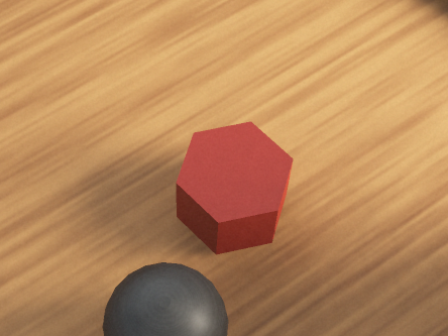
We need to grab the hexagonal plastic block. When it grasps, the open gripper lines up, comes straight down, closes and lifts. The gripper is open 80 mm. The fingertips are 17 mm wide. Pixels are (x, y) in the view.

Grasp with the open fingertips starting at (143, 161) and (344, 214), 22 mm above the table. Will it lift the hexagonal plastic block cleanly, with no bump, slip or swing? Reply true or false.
true
